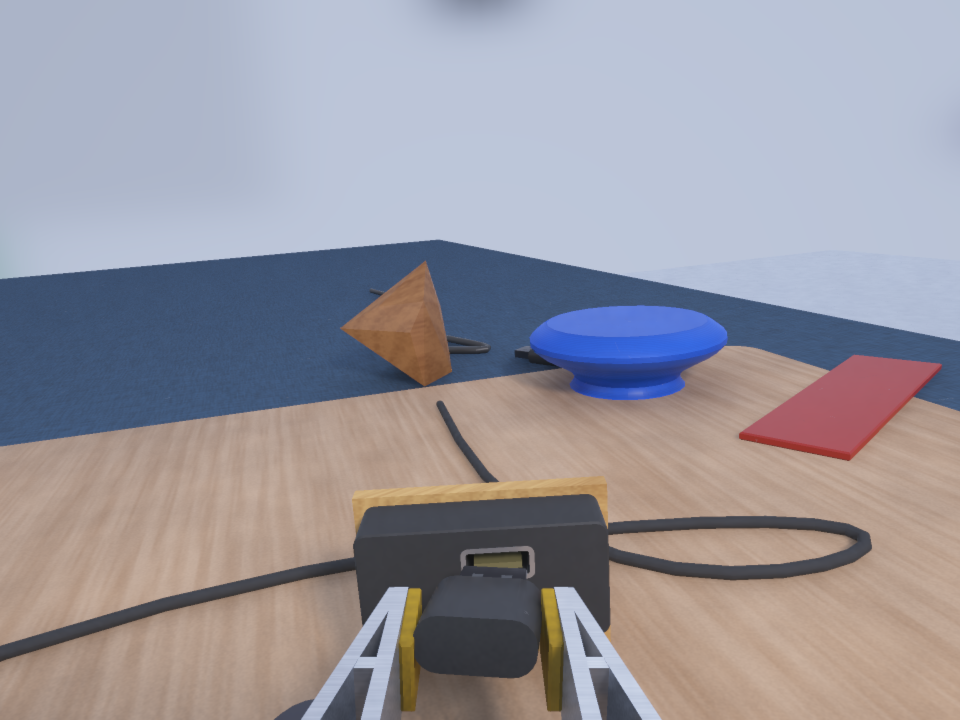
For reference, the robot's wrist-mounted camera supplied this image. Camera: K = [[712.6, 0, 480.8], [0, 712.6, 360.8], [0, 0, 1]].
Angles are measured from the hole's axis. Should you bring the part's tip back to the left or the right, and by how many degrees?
The left, 6°
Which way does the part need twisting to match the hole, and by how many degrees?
Counterclockwise, 4°
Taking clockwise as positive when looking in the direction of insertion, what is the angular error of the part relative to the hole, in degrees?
4°
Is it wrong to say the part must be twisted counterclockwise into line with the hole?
No
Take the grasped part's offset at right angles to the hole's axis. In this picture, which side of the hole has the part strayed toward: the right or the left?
It has strayed toward the left.
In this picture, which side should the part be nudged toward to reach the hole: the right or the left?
It should be nudged toward the right.
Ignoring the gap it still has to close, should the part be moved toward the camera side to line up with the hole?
No
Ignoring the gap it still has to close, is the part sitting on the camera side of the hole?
Yes
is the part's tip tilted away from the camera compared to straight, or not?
yes
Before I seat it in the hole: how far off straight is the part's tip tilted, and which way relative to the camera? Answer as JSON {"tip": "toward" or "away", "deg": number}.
{"tip": "away", "deg": 13}
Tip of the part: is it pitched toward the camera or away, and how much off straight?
Away, 13°
